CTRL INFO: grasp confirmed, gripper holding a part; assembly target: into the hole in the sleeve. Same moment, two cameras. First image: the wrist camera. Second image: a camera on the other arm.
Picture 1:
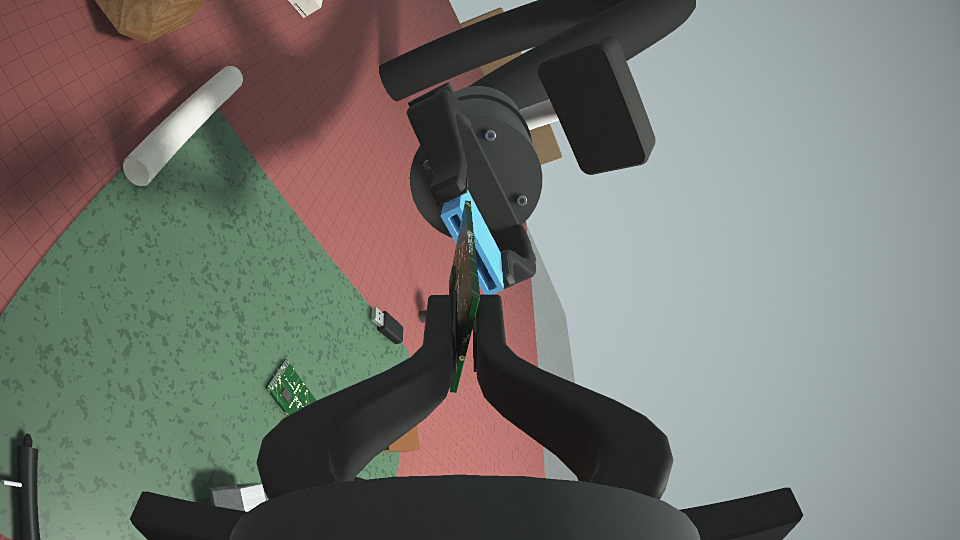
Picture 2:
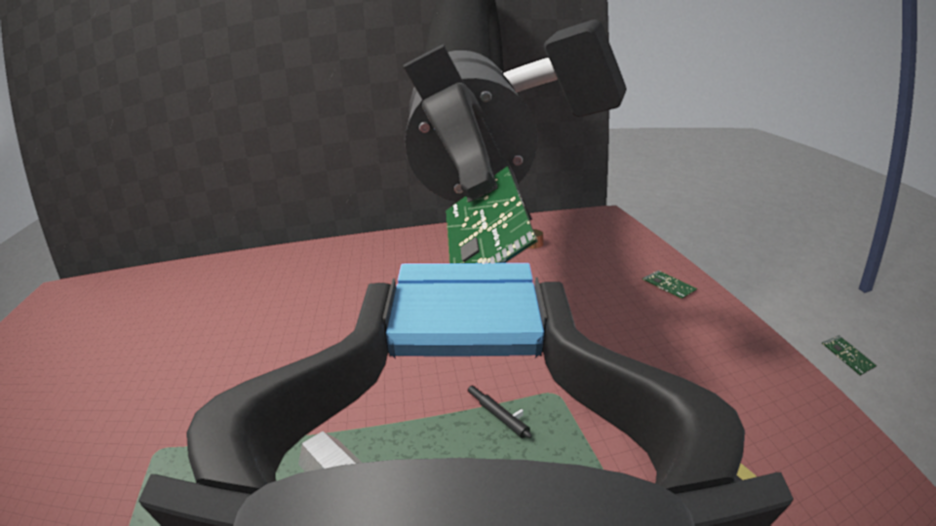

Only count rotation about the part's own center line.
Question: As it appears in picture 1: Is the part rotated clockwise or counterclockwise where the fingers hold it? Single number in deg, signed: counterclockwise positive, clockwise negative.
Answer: -11
